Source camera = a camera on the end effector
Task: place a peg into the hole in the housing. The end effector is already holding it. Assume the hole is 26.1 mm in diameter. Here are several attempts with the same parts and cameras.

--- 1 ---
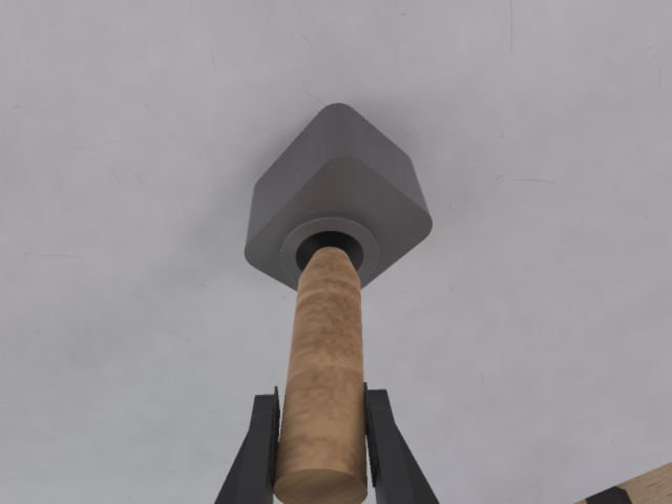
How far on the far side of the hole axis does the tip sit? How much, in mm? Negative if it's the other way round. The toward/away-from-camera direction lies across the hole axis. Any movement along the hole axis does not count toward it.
-2.8
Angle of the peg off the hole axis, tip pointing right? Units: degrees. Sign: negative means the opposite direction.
4.0
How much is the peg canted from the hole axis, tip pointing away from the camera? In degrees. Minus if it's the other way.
3.1
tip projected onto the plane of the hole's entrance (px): (330, 252)
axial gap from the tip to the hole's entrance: 5.5 mm

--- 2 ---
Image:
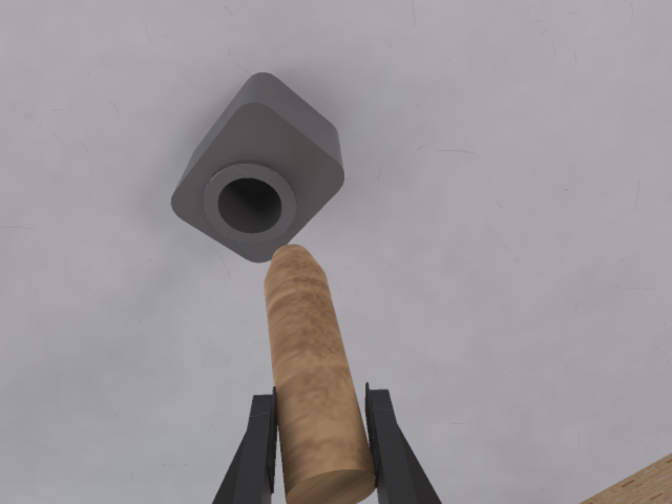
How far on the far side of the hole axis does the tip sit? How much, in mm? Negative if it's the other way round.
2.0
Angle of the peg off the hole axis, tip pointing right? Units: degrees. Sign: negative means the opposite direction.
-8.5
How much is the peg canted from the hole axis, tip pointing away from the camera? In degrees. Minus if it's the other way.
-3.6
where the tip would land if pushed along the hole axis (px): (293, 216)
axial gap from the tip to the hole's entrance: 30.2 mm

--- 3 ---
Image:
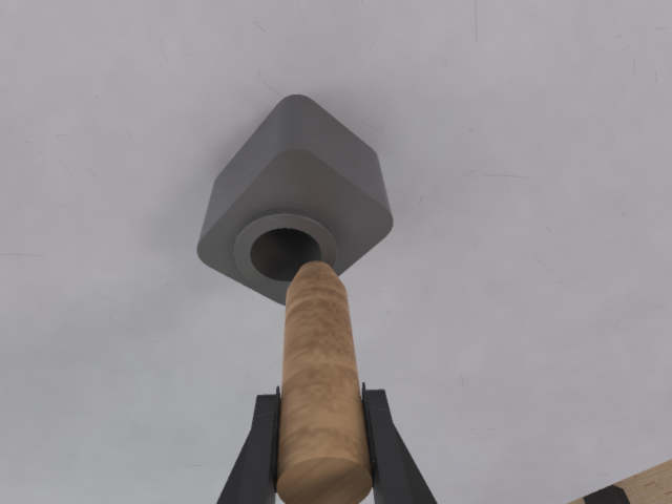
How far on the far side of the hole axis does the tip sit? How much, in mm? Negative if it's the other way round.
9.1
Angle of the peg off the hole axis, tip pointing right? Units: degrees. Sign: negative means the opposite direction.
0.0
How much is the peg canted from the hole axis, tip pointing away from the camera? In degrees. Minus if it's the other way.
9.5
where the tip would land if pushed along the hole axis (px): (315, 274)
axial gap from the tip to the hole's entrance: 1.3 mm

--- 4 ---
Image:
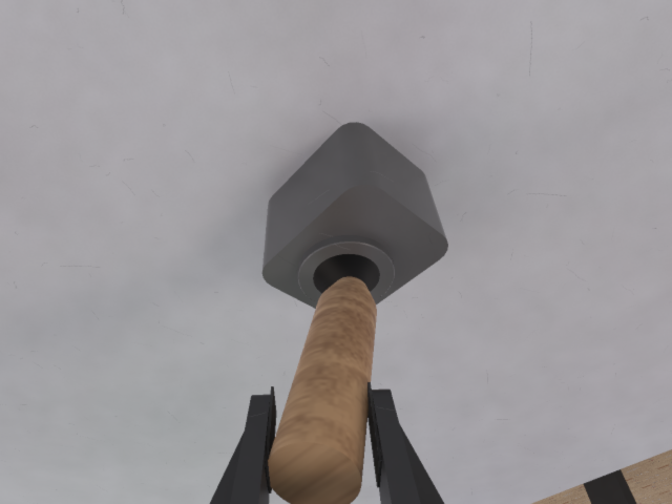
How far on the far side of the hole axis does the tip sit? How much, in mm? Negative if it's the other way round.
2.2
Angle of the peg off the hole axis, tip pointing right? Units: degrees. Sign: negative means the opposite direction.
8.5
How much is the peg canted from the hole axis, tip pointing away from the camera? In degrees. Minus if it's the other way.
20.0
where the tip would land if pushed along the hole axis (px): (349, 281)
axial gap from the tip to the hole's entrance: 5.8 mm

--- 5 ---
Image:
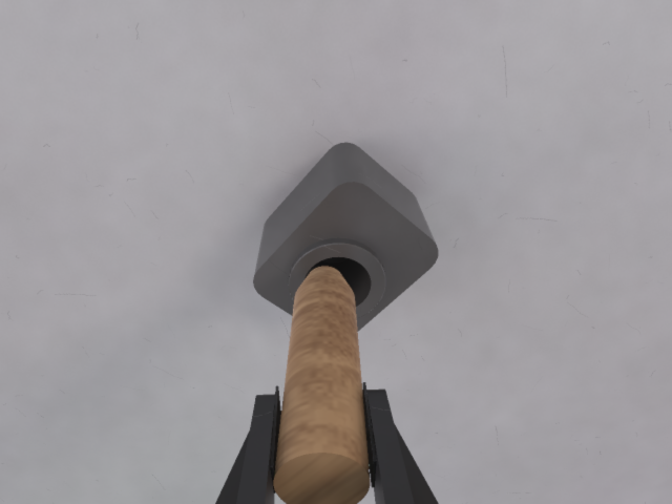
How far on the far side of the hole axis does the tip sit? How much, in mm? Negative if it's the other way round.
-3.2
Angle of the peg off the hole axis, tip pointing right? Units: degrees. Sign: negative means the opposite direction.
1.4
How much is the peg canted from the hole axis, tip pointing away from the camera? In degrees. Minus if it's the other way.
2.4
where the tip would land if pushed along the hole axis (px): (324, 279)
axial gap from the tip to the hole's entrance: 1.6 mm

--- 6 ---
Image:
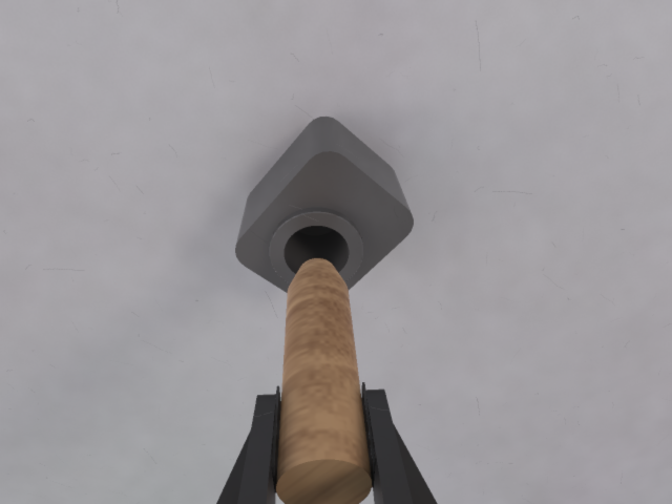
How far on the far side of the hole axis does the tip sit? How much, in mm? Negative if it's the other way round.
0.0
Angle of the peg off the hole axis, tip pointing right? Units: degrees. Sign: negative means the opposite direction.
0.0
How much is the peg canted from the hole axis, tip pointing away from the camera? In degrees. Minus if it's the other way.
0.0
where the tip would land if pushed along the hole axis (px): (316, 253)
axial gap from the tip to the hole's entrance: 13.6 mm

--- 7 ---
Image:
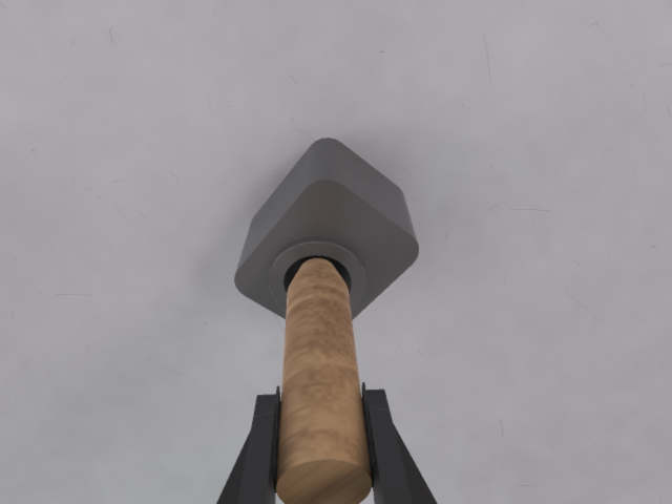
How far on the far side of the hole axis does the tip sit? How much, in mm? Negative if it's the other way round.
-5.5
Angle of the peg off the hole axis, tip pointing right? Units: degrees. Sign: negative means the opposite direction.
-2.8
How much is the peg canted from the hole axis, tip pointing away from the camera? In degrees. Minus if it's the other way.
0.3
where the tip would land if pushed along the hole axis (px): (317, 272)
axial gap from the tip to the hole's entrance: 1.0 mm

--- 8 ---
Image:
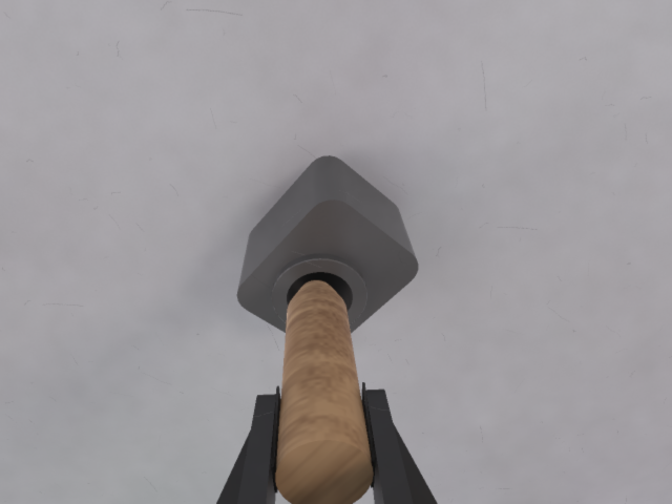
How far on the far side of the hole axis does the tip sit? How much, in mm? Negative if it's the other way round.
-3.4
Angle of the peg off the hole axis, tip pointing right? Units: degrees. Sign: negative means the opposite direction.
-0.6
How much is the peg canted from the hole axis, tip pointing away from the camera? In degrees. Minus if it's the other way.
9.7
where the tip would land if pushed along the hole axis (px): (316, 292)
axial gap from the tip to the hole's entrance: 2.6 mm
